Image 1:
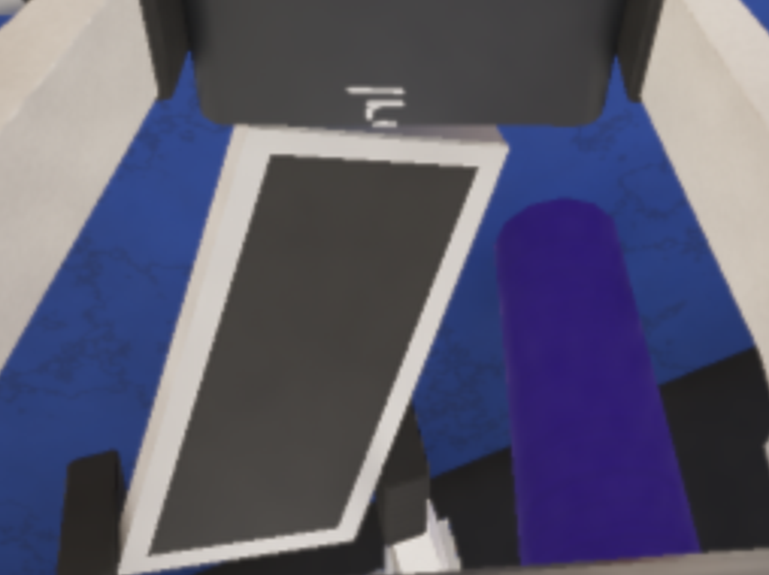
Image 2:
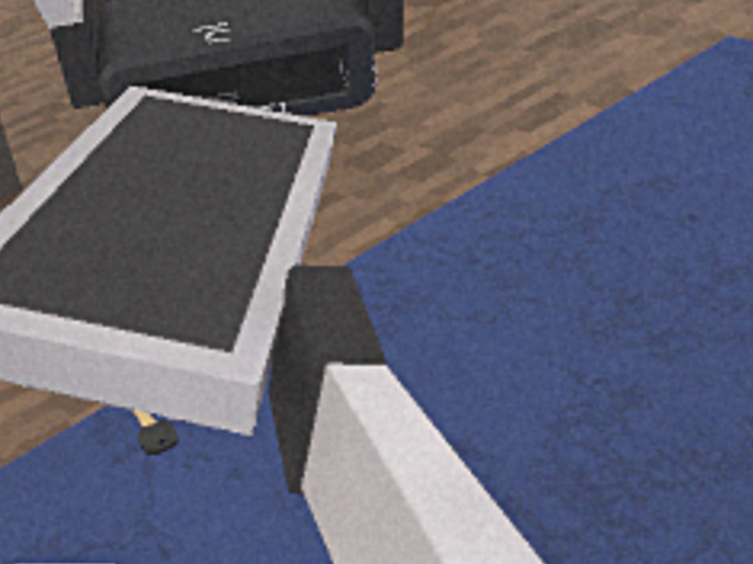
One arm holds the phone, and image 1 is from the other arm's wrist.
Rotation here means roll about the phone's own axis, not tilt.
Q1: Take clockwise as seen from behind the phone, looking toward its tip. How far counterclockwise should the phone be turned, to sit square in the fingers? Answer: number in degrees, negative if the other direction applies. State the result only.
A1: 2
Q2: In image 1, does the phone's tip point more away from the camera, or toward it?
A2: toward
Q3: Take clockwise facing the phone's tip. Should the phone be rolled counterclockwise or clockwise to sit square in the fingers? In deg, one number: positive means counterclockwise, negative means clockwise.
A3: -2
